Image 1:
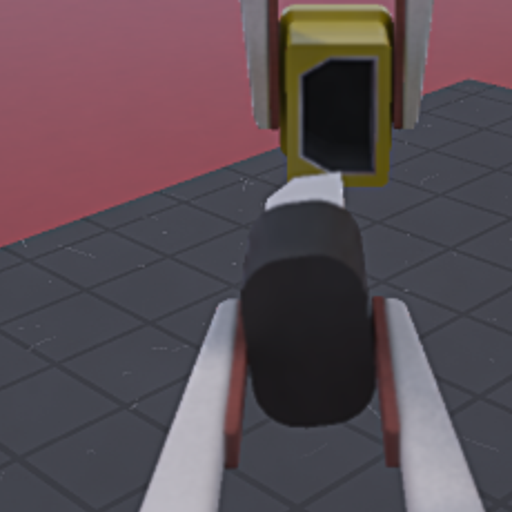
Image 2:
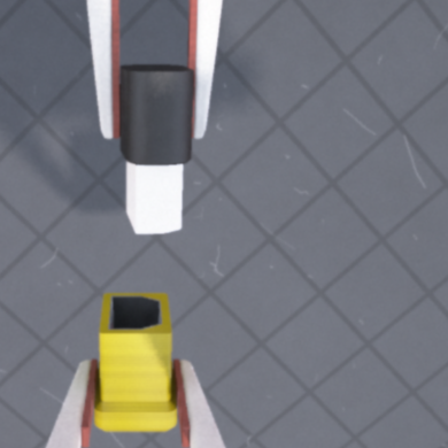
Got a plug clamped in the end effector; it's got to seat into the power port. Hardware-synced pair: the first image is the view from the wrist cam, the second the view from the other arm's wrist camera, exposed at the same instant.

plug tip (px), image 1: (310, 235)
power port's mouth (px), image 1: (338, 116)
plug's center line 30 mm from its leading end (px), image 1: (309, 328)
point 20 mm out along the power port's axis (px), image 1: (341, 157)
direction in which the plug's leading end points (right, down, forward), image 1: [-0.01, -0.29, 0.96]
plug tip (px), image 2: (153, 222)
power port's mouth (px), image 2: (135, 312)
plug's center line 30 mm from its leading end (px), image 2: (155, 86)
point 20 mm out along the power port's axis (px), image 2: (135, 225)
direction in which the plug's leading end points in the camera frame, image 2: [0.00, 0.93, 0.36]
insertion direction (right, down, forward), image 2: [0.00, 0.93, 0.37]
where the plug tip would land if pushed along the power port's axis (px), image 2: (152, 290)
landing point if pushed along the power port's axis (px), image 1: (310, 194)
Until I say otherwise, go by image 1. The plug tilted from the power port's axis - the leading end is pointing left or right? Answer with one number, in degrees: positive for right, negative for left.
0
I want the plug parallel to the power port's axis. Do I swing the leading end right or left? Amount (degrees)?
0 degrees
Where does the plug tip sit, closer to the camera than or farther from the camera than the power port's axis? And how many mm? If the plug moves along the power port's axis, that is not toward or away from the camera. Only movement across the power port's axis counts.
farther, 12 mm
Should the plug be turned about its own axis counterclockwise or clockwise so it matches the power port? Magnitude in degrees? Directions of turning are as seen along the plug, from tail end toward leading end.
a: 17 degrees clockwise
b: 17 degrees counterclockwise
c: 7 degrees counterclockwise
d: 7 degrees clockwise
d
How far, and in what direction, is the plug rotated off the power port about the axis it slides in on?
7 degrees counterclockwise
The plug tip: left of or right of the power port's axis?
left
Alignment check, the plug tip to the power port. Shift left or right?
right
